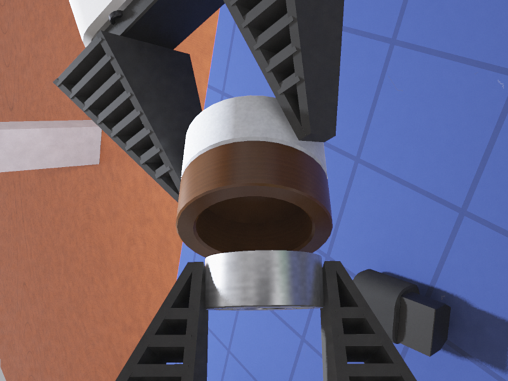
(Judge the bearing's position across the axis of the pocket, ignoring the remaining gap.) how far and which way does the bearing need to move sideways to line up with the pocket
2.1 mm left

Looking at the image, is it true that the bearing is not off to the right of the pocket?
No

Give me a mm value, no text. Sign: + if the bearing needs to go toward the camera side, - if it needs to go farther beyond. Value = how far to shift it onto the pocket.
1.4

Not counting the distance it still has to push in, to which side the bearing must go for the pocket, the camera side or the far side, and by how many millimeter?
To the camera side, 1.4 mm.

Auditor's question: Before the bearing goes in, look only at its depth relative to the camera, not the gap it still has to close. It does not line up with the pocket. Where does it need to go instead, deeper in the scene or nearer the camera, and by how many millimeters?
Nearer the camera, 1.4 mm

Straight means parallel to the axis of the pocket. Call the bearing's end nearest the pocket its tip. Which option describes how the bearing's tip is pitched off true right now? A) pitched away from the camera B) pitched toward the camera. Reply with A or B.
B

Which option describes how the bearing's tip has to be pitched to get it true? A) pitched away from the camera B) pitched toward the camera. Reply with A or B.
A
